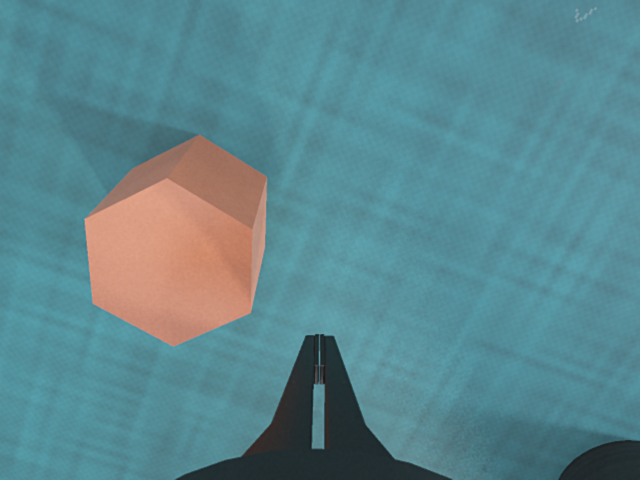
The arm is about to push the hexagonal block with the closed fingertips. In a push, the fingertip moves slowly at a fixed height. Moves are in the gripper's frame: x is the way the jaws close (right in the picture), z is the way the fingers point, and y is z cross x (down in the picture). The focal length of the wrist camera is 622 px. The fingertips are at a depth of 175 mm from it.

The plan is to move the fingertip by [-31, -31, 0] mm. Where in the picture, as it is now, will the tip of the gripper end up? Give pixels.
[201, 240]

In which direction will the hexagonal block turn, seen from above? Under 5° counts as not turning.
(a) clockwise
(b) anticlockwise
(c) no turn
b
